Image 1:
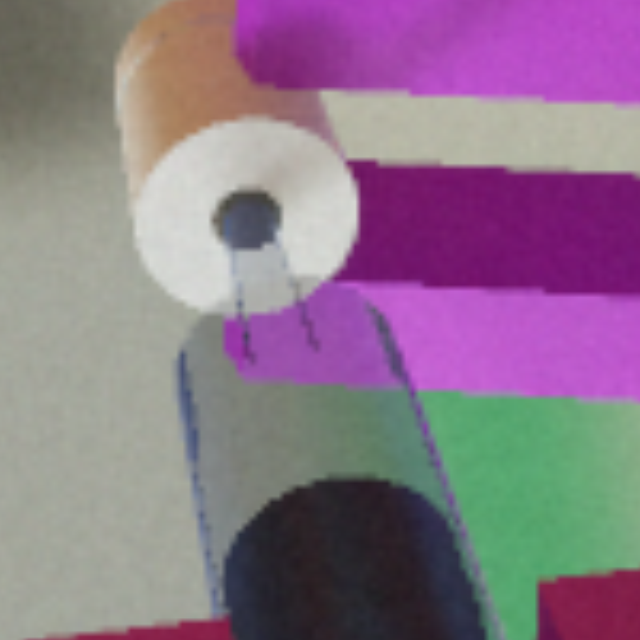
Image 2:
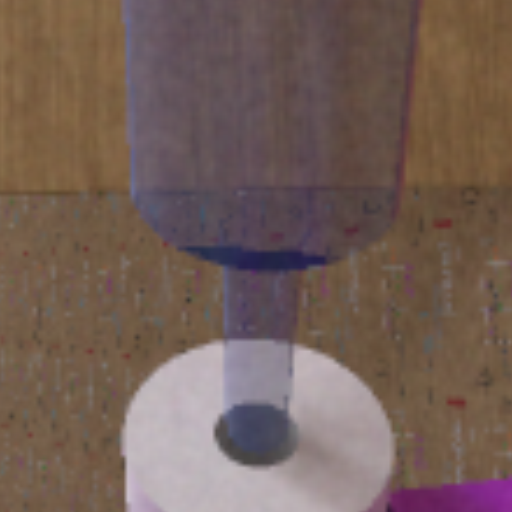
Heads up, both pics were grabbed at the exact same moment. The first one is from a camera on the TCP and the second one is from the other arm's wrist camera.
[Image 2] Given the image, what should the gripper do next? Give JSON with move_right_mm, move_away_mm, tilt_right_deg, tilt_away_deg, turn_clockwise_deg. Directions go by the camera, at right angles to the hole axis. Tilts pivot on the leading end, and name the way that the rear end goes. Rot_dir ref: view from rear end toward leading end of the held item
{"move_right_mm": 0.0, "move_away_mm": 0.0, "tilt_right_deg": 0, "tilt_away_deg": 0, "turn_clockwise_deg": 0}
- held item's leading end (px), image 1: (248, 222)
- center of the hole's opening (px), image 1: (247, 219)
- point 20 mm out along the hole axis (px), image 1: (287, 371)
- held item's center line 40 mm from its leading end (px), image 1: (343, 582)
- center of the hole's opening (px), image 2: (256, 434)
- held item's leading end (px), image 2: (257, 429)
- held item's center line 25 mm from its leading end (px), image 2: (267, 104)
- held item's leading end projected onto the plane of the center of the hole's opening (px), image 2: (256, 434)
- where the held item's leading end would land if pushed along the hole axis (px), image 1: (247, 219)
